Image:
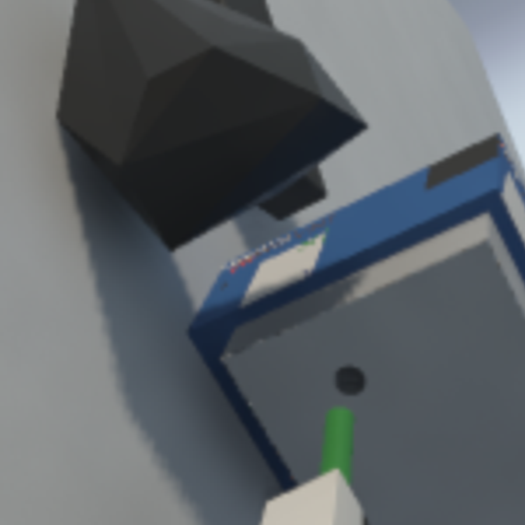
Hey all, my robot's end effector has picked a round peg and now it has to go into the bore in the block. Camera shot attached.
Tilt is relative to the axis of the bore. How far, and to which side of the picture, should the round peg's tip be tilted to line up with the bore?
6° to the right
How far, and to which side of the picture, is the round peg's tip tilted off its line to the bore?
6° to the left
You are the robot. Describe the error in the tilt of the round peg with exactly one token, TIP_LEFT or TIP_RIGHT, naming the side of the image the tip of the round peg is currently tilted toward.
TIP_LEFT
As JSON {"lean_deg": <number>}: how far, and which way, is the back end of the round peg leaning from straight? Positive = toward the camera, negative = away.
{"lean_deg": -6}
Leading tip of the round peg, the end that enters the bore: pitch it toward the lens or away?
Away
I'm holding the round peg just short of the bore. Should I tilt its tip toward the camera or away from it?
Away from the camera.
